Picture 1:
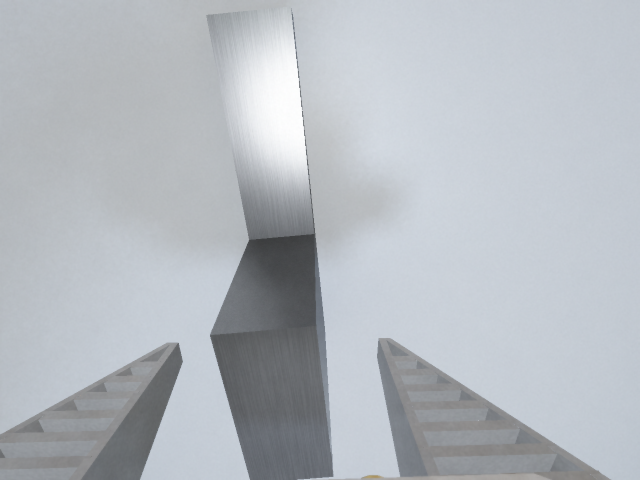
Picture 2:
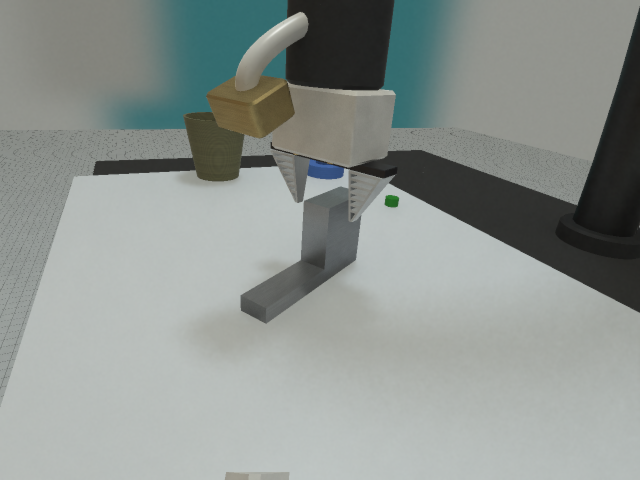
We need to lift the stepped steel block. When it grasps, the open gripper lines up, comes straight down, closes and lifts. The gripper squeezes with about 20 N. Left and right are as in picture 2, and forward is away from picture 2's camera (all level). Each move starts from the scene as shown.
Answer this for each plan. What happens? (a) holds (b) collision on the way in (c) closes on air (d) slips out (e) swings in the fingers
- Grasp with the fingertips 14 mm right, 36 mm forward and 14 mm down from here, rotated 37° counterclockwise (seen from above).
d
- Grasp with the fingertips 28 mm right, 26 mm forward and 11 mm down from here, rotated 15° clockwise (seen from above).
e
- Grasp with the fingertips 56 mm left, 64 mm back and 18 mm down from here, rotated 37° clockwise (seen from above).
c
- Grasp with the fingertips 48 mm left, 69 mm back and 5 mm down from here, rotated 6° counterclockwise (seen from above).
c
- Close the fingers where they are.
a
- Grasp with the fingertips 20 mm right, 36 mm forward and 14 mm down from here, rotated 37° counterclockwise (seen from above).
d
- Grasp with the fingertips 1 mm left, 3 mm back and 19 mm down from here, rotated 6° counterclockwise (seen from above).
a
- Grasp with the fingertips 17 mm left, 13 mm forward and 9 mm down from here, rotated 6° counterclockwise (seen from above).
b
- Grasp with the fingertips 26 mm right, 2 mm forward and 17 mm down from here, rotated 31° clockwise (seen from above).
b
